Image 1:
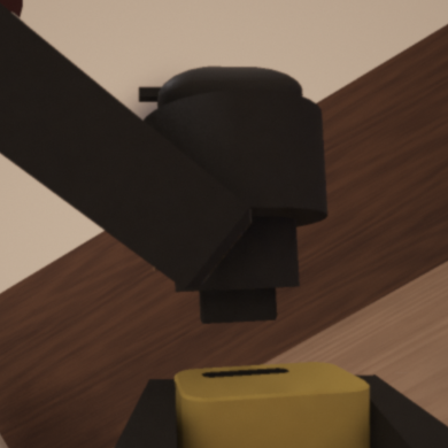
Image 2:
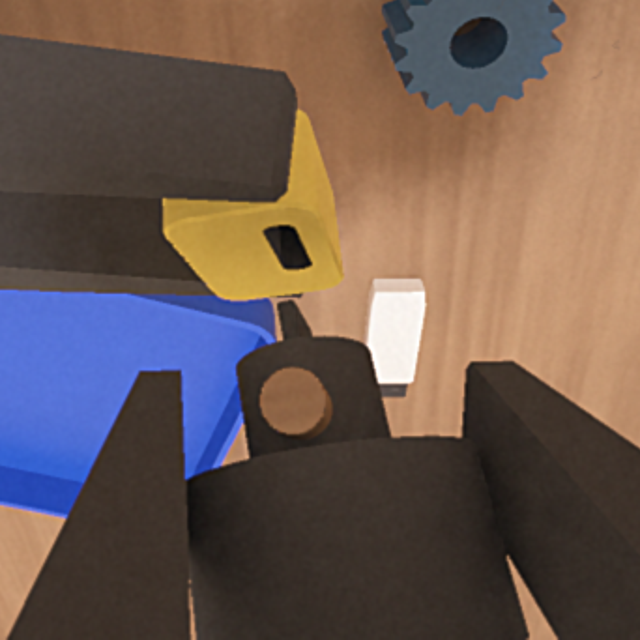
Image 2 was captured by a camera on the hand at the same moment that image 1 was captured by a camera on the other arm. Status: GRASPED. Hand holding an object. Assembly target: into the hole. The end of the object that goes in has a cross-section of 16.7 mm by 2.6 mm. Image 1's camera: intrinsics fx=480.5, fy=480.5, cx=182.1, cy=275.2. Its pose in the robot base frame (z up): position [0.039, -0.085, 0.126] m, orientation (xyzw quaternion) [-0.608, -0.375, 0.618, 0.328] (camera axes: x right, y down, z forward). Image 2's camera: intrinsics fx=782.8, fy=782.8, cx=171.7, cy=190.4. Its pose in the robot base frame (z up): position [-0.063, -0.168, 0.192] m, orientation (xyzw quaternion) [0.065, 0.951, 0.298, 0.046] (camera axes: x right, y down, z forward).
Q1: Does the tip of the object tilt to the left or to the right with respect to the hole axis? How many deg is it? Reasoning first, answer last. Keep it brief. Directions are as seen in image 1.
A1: Tip at [239, 321]
50 mm back along its center line: [227, 92]
If it were straight, that would be at [232, 84]
The difference has a component of 5.4 px to the left
At about 4.71 px/mm, that's 5.4 / 4.71 = 1.1 mm
Its back end leans asin(1.1 / 50) = 1° that way, so its tip points to the right
Answer: right, 1°

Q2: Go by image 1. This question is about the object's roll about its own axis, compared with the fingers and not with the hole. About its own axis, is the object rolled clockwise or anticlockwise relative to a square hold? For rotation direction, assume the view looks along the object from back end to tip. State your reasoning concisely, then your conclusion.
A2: Across its tip, its midline runs from [202, 323] to [274, 319]
Square in the fingers, that would run from [202, 323] to [276, 320]
So it's rolled about 17° anticlockwise
Answer: anticlockwise

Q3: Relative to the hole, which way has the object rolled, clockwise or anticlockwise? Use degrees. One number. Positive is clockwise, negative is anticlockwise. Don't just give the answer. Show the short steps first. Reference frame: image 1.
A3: Across its tip, its midline runs from [202, 323] to [274, 319]
Matched to the hole, that would run from [202, 323] to [274, 319]
So it's rolled about 0°
Answer: 0

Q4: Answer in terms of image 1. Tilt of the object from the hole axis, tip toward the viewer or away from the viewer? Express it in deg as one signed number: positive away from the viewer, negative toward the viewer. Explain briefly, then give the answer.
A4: If it were straight, the object would be seen about 81° from end-on
It's seen about 86° from end-on
Its back end leans 86 - 81 = 5° away from the viewer, so its tip points toward the viewer
Answer: -5

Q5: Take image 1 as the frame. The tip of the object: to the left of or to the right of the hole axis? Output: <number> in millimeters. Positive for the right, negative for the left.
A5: -1.1
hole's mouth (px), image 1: [245, 372]
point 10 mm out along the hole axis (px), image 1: [244, 326]
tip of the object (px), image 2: [294, 317]
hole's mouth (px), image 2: [288, 249]
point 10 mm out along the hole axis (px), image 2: [295, 312]
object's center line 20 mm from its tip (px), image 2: [322, 460]
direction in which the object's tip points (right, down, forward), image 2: [-0.11, -0.87, 0.47]
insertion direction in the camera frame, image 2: [-0.03, -0.89, 0.45]
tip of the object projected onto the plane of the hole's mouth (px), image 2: [287, 246]
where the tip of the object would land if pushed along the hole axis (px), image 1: [240, 372]
